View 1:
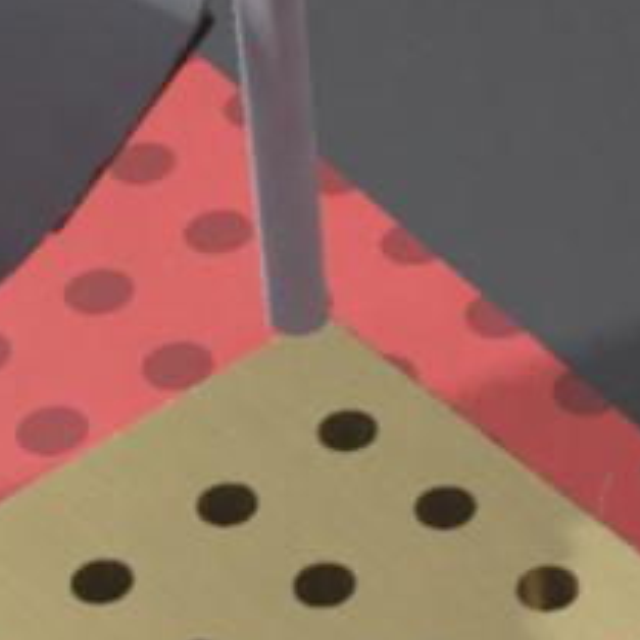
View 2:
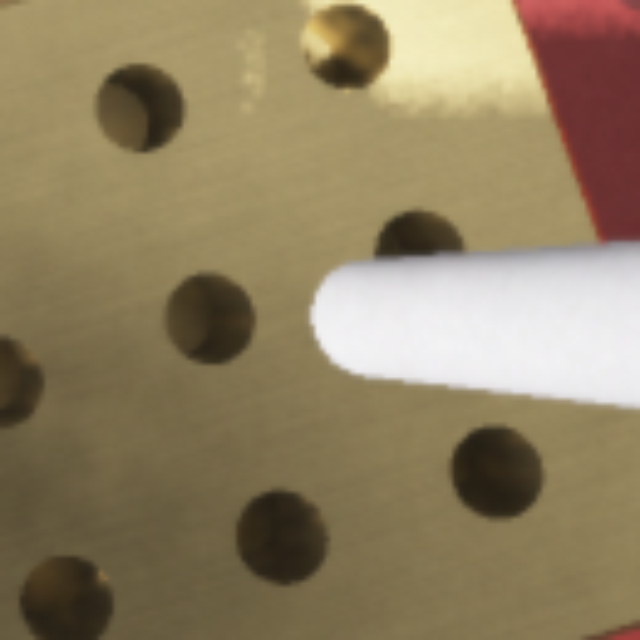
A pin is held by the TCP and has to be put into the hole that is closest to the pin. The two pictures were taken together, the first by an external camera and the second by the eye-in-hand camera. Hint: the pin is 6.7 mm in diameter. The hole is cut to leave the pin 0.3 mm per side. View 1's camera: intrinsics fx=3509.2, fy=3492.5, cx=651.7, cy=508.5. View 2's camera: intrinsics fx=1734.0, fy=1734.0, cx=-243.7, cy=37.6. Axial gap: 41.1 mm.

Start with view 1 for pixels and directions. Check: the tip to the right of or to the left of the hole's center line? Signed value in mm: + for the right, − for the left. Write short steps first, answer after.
Tip at [298, 314], hole at [324, 585]
Gap along the axis ≈ 41.1 mm
Pushed straight in, it lands at [331, 582]
Its miss has a component of 7.7 px to the right
Scale that way ≈ 8.82 px/mm
Offset = 7.7 / 8.82 = 0.9 mm
=> 0.9
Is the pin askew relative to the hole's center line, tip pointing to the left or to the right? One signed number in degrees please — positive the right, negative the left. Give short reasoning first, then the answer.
Tip at [298, 314]
30 mm back along its center line: [277, 96]
If it were straight, that would be at [270, 91]
The difference has a component of 6.8 px to the right
At about 10.09 px/mm, that's 6.8 / 10.09 = 0.7 mm
Its rear end leans asin(0.7 / 30) = 1° that way, so its tip points to the left
=> -1
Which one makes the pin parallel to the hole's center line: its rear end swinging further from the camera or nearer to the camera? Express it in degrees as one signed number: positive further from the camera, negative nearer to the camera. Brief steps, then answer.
Tip at [298, 314]
30 mm back along its center line: [277, 96]
If it were straight, that would be at [270, 91]
The difference has a component of 5.7 px nearer to the camera
At about 6.19 px/mm, that's 5.7 / 6.19 = 0.9 mm
Its rear end leans asin(0.9 / 30) = 2° that way, so its tip points further from the camera
=> 2
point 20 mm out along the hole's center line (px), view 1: [308, 459]
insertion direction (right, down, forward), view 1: [0.02, 0.71, 0.71]
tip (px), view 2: [370, 317]
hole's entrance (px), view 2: [209, 318]
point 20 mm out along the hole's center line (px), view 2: [275, 324]
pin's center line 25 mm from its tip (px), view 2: [573, 322]
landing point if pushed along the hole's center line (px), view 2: [209, 307]
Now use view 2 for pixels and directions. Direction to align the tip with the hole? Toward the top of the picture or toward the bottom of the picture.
down
